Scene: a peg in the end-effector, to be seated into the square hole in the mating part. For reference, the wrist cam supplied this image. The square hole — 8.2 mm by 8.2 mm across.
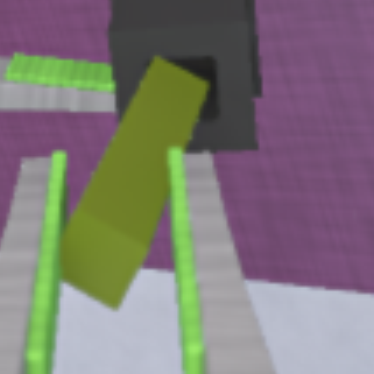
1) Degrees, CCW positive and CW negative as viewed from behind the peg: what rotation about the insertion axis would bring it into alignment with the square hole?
30°

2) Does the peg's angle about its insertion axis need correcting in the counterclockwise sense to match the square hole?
Yes.

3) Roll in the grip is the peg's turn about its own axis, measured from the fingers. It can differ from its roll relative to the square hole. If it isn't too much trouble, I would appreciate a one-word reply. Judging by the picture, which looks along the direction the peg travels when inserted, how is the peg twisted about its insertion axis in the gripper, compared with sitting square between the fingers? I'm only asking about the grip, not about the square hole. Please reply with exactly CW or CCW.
CW

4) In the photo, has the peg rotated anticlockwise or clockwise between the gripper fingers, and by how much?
It has rotated 26° clockwise between the fingers.

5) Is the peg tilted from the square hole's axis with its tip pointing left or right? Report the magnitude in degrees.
right, 10°

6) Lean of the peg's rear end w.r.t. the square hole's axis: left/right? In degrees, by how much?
left, 10°

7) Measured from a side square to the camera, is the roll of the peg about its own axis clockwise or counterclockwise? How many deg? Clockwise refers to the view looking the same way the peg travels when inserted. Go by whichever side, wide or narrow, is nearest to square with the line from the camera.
clockwise, 3°

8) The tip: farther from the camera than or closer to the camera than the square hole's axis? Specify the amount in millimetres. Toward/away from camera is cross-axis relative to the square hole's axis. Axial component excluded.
closer, 0.2 mm

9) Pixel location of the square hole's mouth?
(183, 91)

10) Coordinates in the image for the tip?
(170, 94)

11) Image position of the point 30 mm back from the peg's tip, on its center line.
(103, 244)

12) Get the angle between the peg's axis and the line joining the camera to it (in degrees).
28°

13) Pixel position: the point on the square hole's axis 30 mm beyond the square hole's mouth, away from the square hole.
(177, 245)

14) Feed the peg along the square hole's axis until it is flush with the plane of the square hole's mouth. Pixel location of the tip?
(170, 89)

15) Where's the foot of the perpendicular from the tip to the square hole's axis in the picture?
(183, 96)

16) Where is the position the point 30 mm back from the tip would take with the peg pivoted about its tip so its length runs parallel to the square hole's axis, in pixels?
(159, 251)
